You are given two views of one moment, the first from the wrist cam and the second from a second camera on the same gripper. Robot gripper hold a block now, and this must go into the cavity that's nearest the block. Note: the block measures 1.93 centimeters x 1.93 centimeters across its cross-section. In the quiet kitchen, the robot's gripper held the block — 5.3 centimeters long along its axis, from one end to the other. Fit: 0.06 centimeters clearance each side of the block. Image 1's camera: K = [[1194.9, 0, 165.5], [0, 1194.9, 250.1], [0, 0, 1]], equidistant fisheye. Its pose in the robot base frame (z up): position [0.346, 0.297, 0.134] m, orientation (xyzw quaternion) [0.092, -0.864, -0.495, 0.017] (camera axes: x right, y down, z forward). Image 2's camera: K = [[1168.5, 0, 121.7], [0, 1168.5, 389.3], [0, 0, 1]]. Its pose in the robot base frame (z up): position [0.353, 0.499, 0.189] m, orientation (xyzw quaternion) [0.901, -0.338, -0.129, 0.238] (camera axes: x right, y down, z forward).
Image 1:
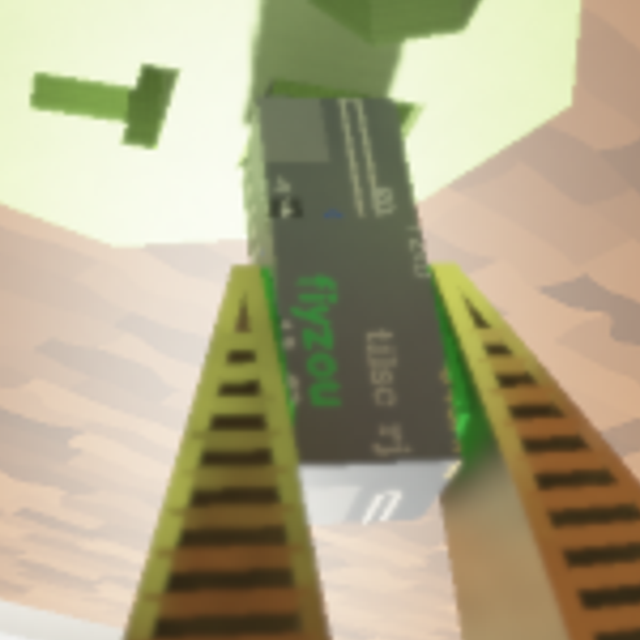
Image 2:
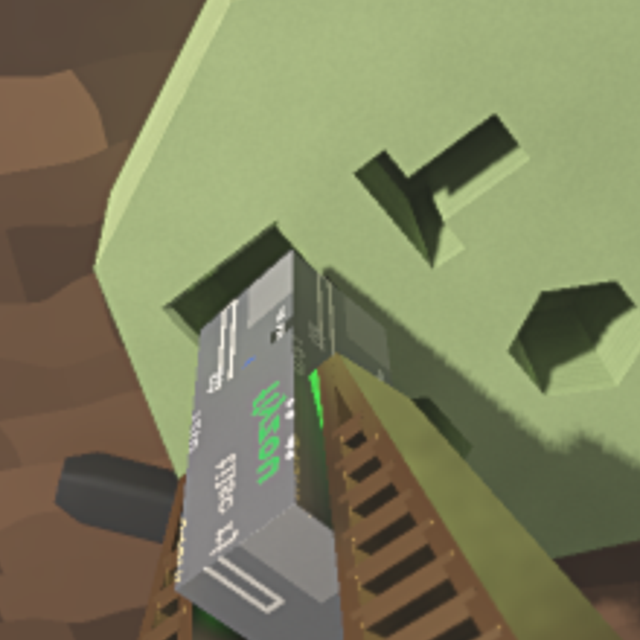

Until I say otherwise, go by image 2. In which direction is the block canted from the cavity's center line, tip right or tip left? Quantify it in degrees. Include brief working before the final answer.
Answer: Tip at (291, 329)
50 mm back along its center line: (294, 573)
If it were straight, that would be at (315, 539)
The difference has a component of 23.3 px left
At about 8.87 px/mm, that's 23.3 / 8.87 = 2.6 mm
Its back end leans asin(2.6 / 50) = 3° that way, so its tip points right
=> Right, 3°

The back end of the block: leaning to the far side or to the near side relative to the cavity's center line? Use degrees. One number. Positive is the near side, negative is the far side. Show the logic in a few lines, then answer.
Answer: If it were straight, the block would be seen about 28° from end-on
It's seen about 34° from end-on
Its back end leans 34 - 28 = 6° to the far side, so its tip points to the near side
=> -6

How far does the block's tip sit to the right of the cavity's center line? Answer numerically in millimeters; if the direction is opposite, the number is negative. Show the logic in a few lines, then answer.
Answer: Tip at (291, 329), cavity at (264, 316)
Gap along the axis ≈ 3.2 mm
Pushed straight in, it lands at (290, 319)
Its miss has a component of 25.5 px right
Scale that way ≈ 6.67 px/mm
Offset = 25.5 / 6.67 = 3.8 mm
=> 3.8

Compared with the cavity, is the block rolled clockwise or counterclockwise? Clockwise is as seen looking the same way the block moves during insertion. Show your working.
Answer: Across its tip, its midline runs from (247, 366) to (339, 289)
Matched to the cavity, that would run from (241, 362) to (344, 295)
So it's rolled about 7° counterclockwise
=> Counterclockwise
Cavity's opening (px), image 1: (327, 137)
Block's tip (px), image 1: (315, 141)
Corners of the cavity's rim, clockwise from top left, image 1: (277, 83), (417, 108), (371, 186), (243, 165)
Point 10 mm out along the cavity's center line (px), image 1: (328, 195)
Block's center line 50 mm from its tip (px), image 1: (360, 472)
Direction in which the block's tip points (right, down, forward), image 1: [-0.04, -0.84, 0.54]
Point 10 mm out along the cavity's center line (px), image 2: (267, 348)
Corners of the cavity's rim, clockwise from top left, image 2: (169, 309), (276, 228), (360, 323), (254, 397)
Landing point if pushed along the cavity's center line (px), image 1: (315, 123)

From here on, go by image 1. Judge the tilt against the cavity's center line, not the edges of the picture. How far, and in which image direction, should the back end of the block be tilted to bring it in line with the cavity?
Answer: 6° to the left

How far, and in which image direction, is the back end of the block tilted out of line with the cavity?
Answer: 6° to the right
